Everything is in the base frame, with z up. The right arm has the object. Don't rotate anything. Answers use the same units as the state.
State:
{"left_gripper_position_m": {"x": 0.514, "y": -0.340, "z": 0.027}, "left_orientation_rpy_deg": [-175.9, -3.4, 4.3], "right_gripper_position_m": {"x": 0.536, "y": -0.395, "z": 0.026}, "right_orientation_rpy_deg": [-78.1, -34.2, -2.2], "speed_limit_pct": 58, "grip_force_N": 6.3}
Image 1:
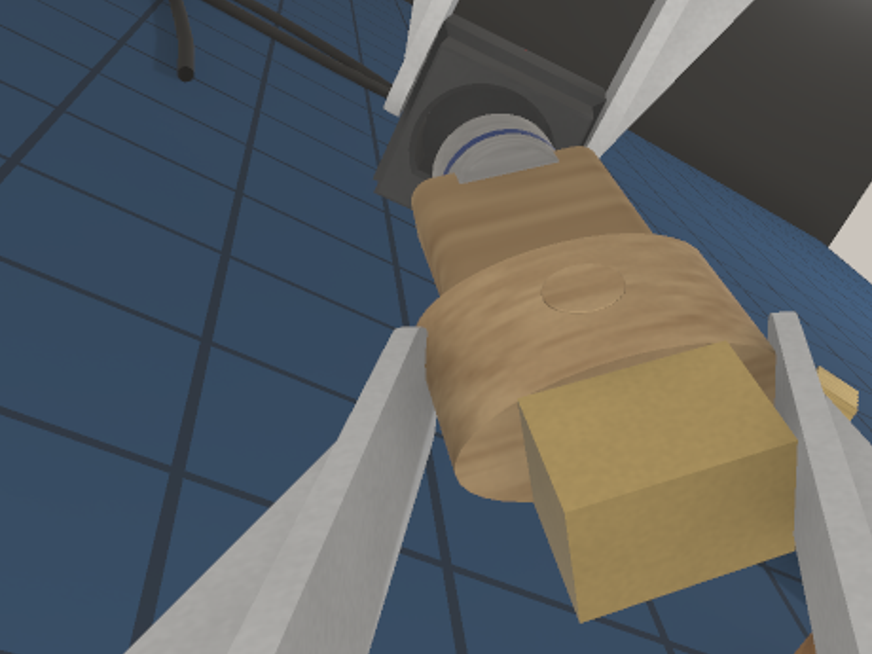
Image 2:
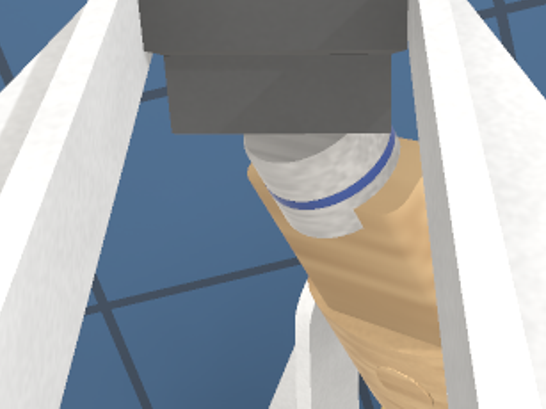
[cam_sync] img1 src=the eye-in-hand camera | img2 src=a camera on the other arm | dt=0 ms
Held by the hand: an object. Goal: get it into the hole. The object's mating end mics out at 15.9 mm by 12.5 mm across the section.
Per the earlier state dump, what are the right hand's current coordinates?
{"x": 0.536, "y": -0.395, "z": 0.026}

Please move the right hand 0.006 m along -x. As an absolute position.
{"x": 0.530, "y": -0.395, "z": 0.026}
